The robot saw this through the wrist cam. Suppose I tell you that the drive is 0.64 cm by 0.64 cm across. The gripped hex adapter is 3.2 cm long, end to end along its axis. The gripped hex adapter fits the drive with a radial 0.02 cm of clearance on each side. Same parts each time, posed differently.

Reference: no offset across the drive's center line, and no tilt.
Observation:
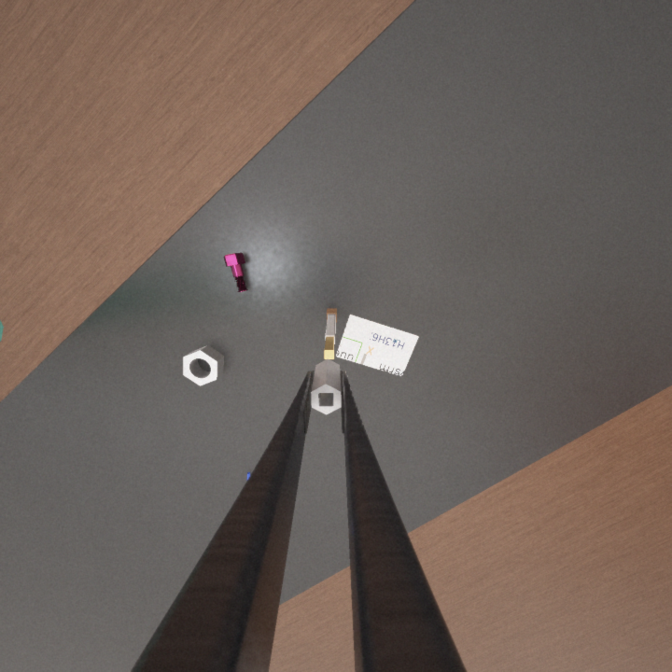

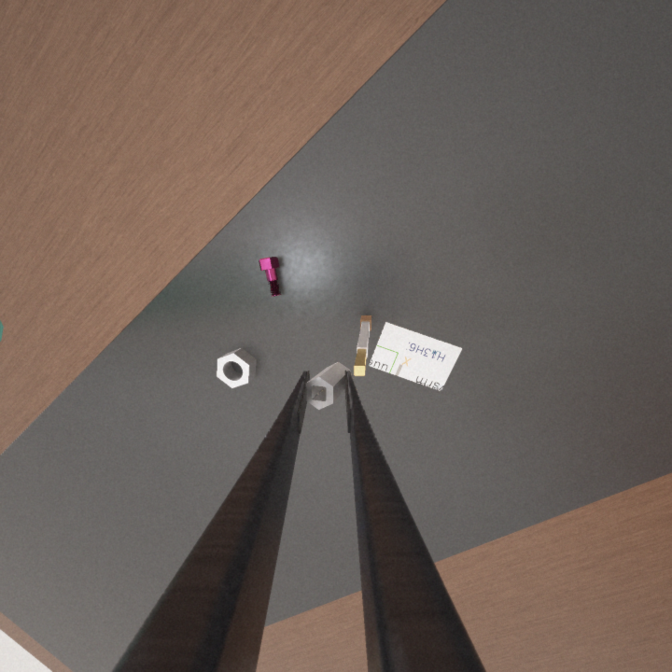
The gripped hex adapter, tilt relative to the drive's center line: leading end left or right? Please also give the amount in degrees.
right, 9.7°
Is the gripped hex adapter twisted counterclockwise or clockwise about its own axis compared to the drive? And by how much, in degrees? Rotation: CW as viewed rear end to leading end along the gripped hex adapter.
0.0°
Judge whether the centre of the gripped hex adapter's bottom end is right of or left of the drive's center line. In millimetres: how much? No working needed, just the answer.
left, 11.4 mm
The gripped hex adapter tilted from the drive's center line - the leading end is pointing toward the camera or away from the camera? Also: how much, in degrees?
away, 6.4°
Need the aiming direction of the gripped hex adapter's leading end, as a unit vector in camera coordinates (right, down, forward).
[0.28, -0.13, 0.95]

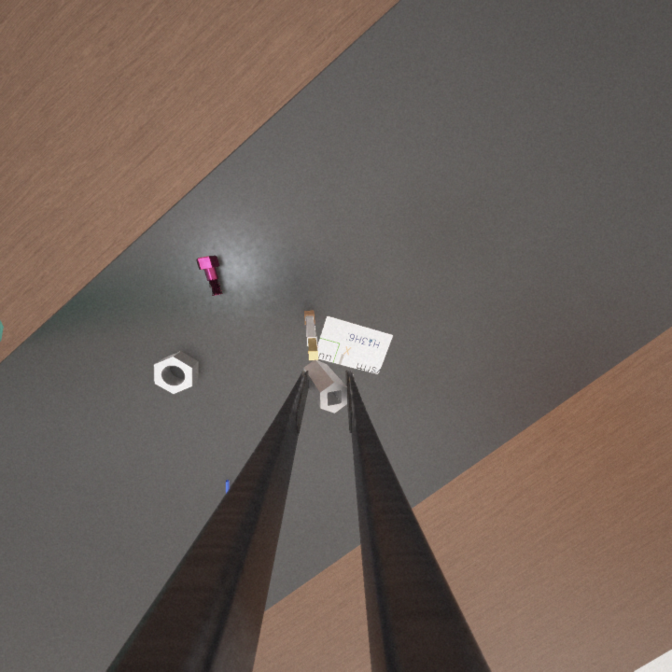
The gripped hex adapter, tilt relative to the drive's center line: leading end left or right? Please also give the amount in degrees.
left, 13.0°
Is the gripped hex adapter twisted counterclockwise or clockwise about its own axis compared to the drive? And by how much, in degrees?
0.0°
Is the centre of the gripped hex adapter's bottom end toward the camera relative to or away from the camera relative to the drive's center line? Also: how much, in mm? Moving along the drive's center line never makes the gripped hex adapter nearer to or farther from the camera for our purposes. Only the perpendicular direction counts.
toward, 2.0 mm
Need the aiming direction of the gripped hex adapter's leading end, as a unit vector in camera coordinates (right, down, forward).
[-0.33, -0.25, 0.91]
